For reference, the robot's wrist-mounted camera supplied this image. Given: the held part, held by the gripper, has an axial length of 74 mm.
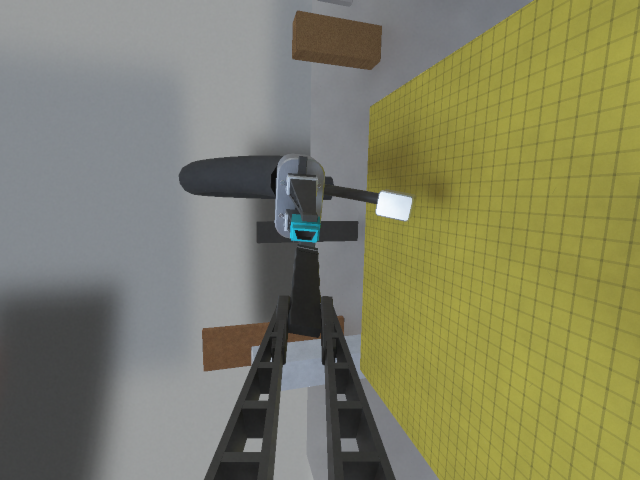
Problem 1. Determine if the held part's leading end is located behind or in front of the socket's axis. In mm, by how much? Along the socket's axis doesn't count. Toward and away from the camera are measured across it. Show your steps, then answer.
Tip at (306, 249), socket at (304, 235)
Gap along the axis ≈ 24.4 mm
Pushed straight in, it lands at (307, 233)
Its miss has a component of 1.6 px toward the viewer
Scale that way ≈ 1.31 px/mm
Offset = 1.6 / 1.31 = 1.2 mm
Final answer: In front, 1.2 mm

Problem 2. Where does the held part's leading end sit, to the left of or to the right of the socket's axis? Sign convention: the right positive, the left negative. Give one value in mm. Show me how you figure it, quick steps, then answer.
Tip at (306, 249), socket at (304, 235)
Gap along the axis ≈ 24.4 mm
Pushed straight in, it lands at (307, 233)
Its miss has a component of 2.2 px to the right
Scale that way ≈ 1.43 px/mm
Offset = 2.2 / 1.43 = 1.5 mm
Final answer: 1.5

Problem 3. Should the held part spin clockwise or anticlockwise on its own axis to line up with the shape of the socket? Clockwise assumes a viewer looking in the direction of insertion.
Anticlockwise

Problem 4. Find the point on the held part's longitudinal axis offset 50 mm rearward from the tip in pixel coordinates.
(305, 296)

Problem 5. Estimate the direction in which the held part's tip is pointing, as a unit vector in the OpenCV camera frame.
[-0.03, -0.42, 0.91]

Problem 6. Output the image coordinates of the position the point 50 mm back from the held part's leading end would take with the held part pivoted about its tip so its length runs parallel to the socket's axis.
(305, 296)
